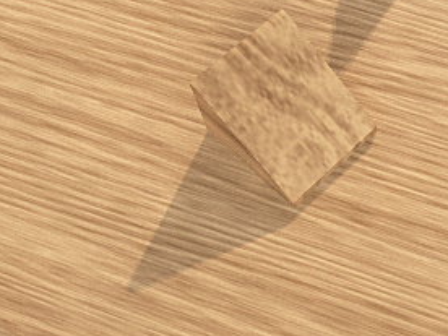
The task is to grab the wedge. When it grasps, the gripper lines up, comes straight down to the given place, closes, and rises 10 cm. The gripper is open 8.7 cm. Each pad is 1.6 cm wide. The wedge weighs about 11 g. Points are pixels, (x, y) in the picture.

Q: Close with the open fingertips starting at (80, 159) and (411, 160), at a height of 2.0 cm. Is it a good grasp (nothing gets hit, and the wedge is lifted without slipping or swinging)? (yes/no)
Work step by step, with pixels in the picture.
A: Way in: clear.
Between the pads: nothing. They close 0.6 cm short of it.
Answer: no
